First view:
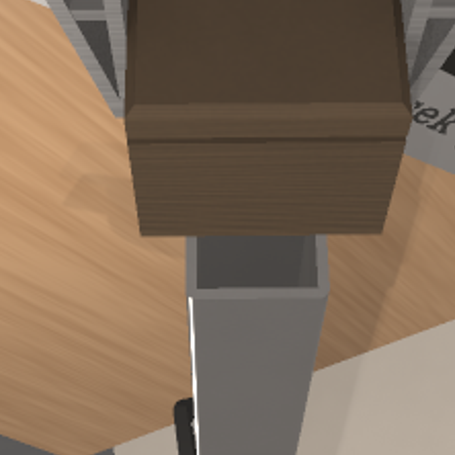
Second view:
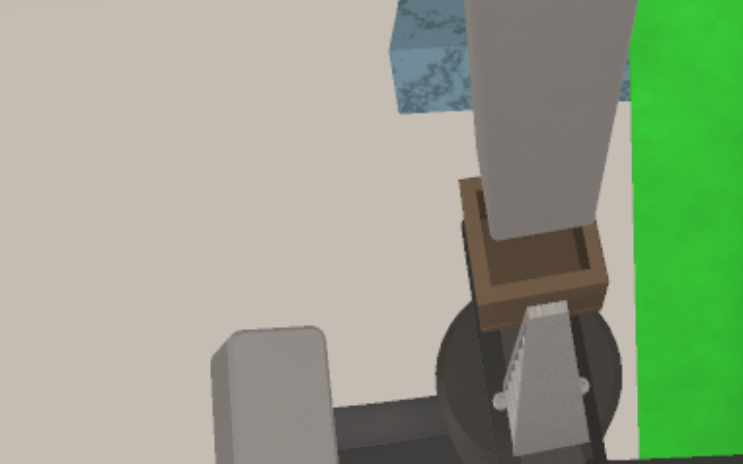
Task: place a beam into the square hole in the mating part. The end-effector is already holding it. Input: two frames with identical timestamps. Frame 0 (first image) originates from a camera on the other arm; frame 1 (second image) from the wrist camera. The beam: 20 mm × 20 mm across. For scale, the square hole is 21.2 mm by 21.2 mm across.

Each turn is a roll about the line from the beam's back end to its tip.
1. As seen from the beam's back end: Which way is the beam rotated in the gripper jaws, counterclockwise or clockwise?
counterclockwise
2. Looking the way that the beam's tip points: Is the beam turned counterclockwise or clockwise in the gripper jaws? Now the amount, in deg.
counterclockwise, 9°
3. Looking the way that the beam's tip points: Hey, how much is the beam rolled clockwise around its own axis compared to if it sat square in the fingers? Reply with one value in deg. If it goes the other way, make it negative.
-9
